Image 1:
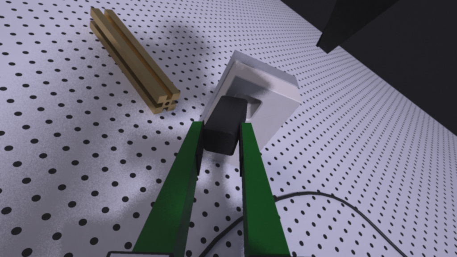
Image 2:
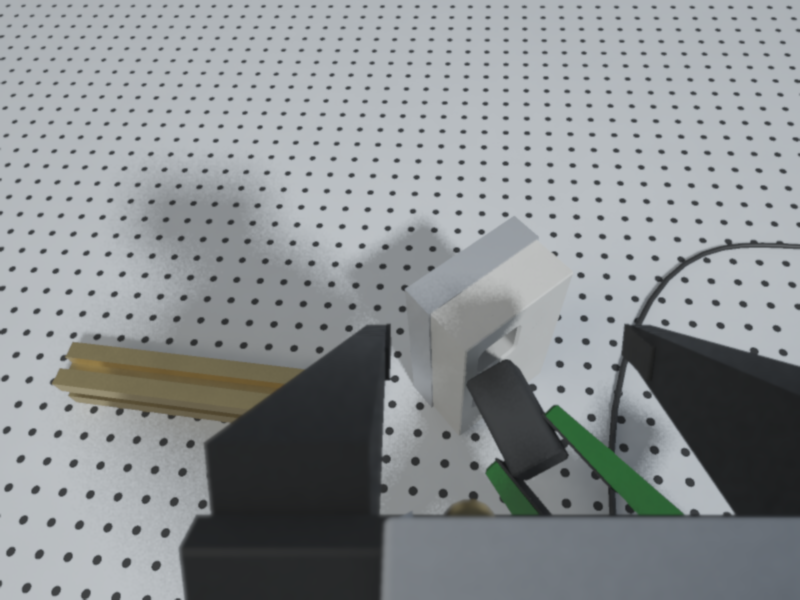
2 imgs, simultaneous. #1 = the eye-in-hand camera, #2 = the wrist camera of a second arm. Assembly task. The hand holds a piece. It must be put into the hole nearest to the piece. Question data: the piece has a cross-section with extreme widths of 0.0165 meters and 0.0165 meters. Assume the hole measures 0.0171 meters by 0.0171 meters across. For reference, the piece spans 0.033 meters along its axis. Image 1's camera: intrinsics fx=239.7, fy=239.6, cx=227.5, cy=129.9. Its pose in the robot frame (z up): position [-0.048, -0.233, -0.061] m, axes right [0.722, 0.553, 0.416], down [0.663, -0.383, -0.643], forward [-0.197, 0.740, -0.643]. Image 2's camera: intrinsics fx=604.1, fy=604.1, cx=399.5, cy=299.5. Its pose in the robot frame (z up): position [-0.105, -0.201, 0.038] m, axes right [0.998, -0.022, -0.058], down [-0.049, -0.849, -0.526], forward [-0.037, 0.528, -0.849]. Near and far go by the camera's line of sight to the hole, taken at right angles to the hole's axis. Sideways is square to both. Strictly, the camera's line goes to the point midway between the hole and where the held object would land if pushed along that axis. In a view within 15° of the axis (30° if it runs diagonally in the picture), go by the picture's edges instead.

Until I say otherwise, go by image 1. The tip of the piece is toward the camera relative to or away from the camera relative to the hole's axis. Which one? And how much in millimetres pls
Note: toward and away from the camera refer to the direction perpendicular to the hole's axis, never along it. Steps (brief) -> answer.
Image 1: tip at (233, 108), hole at (244, 107)
Image 2: tip at (492, 375), hole at (498, 351)
Let g be the gap along the axis, d the offset away from image 1's camera, and s the offset to the right in image 1
s ≈ -6.5 mm
In image 1 it looks 0.2 mm out along the axis: 0.63 g + 0.78 d + 0.03 s = 0.2
In image 2 it looks 4.2 mm out along the axis: 0.96 g + 0.29 d - 0.03 s = 4.2
Solving: g = 5.3 mm, d = -3.8 mm
Answer: Toward, 3.8 mm
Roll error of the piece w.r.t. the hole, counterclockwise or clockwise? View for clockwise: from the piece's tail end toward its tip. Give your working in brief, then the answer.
Across its tip, its midline runs from (222, 106) to (245, 110)
Matched to the hole, that would run from (223, 102) to (244, 114)
So it's rolled about 24° counterclockwise
Answer: Counterclockwise
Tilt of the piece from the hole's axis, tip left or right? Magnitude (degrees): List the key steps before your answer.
Tip at (233, 108)
30 mm back along its center line: (219, 139)
If it were straight, that would be at (233, 144)
The difference has a component of 13.6 px left
At about 1.93 px/mm, that's 13.6 / 1.93 = 7.0 mm
Its tail end leans asin(7.0 / 30) = 13° that way, so its tip points right
Answer: Right, 13°
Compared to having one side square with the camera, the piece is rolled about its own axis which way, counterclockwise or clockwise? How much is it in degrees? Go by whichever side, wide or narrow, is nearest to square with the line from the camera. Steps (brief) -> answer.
Across its tip, its midline runs from (222, 106) to (245, 110)
Square to the camera, that would run from (222, 103) to (245, 113)
So it's rolled about 18° counterclockwise
Answer: Counterclockwise, 18°
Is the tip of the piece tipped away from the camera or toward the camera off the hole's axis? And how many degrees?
Away, 7°
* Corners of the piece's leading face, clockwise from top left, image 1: (222, 95), (246, 99), (245, 120), (221, 116)
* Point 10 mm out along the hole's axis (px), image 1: (244, 117)
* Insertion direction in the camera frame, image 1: [0.02, -0.70, 0.71]
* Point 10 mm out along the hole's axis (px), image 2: (519, 372)
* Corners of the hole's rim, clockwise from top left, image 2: (480, 354), (520, 325), (514, 349), (478, 376)
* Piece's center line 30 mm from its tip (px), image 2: (537, 458)
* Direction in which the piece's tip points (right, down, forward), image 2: [-0.38, -0.78, 0.50]
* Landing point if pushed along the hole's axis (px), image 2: (481, 363)
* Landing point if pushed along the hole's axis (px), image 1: (233, 102)
